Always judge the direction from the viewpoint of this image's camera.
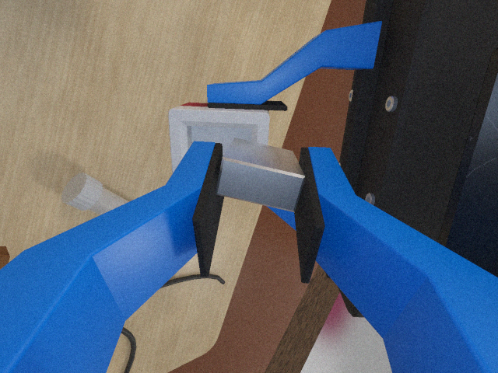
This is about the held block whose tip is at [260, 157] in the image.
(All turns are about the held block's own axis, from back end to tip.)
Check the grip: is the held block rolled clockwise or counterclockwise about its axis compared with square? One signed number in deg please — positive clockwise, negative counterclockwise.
+10
